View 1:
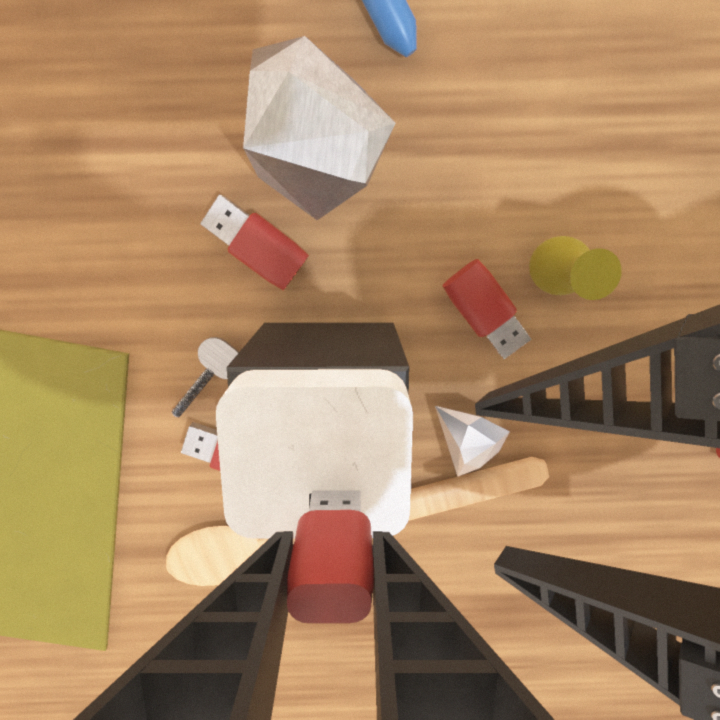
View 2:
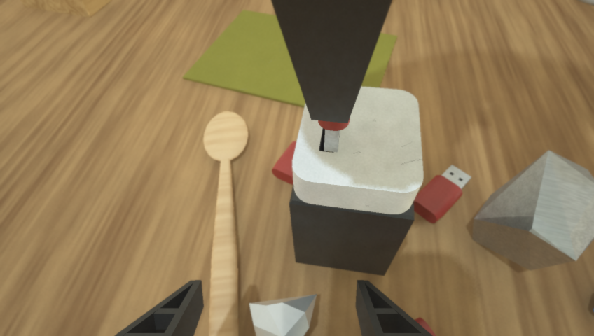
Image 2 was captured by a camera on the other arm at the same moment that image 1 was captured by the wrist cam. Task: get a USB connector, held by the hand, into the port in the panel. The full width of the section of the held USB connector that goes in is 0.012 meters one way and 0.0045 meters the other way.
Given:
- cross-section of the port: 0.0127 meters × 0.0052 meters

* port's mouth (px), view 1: (334, 502)
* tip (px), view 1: (336, 497)
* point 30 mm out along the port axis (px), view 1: (328, 588)
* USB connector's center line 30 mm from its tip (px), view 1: (330, 583)
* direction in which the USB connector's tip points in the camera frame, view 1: [-0.01, -0.28, 0.96]
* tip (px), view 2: (332, 138)
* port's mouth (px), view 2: (328, 137)
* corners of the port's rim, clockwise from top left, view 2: (323, 123), (338, 124), (334, 152), (318, 150)
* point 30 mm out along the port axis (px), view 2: (333, 61)
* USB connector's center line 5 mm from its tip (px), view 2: (333, 128)
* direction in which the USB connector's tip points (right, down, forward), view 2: [0.04, 0.59, 0.80]
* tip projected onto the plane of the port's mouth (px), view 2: (332, 138)
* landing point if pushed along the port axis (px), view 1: (336, 497)
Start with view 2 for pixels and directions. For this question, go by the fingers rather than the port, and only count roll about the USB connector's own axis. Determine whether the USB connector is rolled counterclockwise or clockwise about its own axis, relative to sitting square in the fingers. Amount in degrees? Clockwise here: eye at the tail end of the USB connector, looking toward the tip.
0°
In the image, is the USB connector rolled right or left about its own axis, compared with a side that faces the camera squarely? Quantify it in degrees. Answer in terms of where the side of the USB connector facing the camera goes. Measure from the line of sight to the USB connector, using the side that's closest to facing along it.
left, 3°
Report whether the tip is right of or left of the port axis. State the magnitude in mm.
right, 1.4 mm
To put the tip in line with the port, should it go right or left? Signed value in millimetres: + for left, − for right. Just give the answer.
1.4
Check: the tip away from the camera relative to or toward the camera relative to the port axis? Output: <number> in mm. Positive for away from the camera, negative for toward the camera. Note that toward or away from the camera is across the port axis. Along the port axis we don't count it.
-0.6
